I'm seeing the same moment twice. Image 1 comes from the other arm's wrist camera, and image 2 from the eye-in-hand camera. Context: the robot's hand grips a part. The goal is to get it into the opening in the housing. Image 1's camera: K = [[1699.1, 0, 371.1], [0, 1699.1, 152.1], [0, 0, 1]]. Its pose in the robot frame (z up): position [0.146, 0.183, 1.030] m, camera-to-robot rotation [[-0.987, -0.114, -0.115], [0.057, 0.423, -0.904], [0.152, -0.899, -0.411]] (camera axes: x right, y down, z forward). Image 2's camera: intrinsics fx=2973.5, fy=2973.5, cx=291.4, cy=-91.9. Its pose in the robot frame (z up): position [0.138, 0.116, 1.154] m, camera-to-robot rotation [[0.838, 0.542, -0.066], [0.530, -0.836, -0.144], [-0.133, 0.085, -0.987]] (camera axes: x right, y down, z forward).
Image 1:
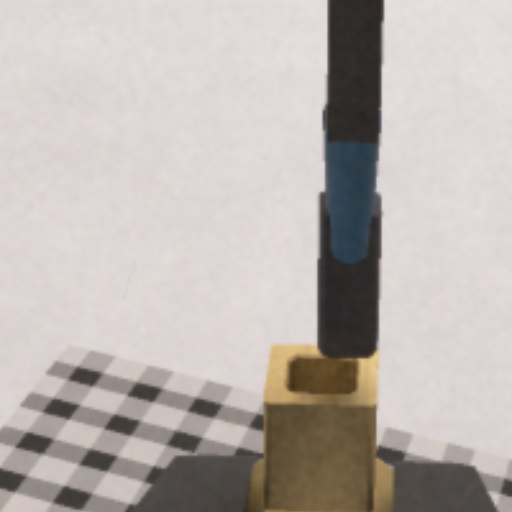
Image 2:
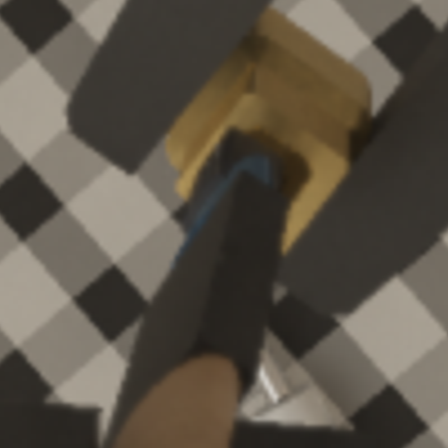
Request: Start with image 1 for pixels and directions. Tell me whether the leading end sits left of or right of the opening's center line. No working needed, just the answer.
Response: Right
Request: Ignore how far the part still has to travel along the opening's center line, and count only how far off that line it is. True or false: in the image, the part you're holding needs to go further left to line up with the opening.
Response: True
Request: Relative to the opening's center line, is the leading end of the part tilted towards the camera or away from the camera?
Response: Towards
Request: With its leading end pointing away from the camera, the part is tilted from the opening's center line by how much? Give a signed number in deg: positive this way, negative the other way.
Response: -3
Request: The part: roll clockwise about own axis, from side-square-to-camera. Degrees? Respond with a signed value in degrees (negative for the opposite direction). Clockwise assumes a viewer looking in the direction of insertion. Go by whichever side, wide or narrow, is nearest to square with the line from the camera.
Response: -1
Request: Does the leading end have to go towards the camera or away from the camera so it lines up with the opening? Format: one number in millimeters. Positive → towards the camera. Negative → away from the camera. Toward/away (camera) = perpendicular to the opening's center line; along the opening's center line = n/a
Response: -0.5
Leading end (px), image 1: (347, 345)
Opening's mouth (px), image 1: (322, 373)
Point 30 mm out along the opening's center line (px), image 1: (327, 4)
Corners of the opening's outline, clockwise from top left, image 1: (290, 355), (357, 357), (355, 393), (286, 391)
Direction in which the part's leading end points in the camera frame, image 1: [-0.03, 0.93, 0.37]
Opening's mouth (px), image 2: (262, 177)
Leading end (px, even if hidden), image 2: (241, 166)
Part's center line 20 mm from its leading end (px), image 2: (216, 261)
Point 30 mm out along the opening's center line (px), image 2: (241, 309)
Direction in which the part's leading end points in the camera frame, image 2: [0.06, -0.20, 0.98]
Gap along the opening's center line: 2.8 mm
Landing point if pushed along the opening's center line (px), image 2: (243, 156)
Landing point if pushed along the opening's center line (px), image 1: (346, 377)
